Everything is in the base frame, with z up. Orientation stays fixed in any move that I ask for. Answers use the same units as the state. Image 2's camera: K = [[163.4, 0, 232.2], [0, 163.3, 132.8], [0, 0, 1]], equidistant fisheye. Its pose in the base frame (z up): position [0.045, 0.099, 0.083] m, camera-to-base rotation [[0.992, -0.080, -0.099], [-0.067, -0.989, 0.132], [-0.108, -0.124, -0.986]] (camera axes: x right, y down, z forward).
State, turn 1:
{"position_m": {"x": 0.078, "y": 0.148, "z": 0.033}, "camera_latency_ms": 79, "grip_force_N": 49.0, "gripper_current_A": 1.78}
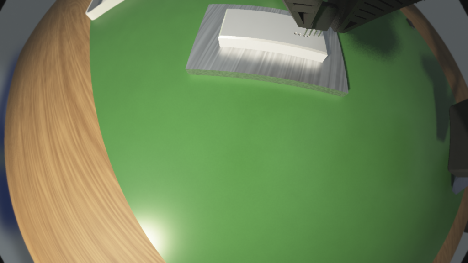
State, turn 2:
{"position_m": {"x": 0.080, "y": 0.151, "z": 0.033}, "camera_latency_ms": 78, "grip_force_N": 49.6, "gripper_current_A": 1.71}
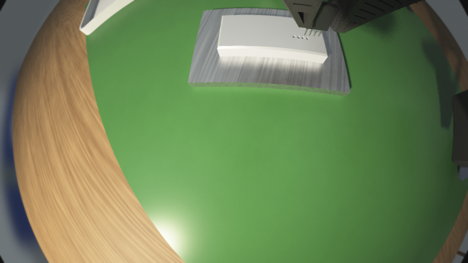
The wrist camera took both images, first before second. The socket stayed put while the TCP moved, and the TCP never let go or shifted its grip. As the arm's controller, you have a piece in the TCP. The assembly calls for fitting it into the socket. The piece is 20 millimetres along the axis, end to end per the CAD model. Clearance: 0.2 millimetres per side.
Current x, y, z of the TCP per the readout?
{"x": 0.080, "y": 0.151, "z": 0.033}
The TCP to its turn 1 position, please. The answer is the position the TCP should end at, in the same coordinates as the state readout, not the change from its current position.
{"x": 0.078, "y": 0.148, "z": 0.033}
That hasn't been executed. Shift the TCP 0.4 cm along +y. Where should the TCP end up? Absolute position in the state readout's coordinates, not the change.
{"x": 0.080, "y": 0.155, "z": 0.033}
